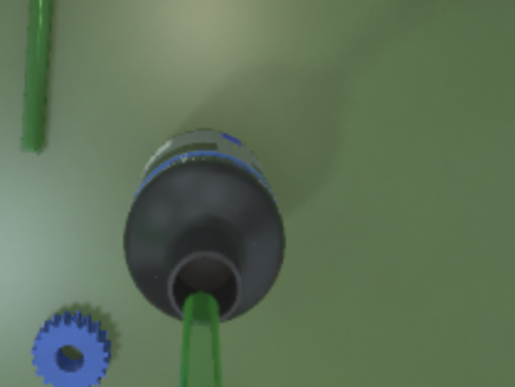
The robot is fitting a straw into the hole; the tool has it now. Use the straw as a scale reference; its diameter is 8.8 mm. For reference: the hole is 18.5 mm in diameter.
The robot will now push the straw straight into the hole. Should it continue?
Yes. It's lined up and straight, so guide it straight in.
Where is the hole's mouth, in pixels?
x=205, y=289
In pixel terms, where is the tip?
x=201, y=309
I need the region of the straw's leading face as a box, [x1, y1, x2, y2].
[183, 292, 218, 325]
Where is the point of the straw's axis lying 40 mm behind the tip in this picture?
x=200, y=368
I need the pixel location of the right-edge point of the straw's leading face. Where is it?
x=218, y=309
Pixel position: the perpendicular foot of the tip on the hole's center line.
x=205, y=318
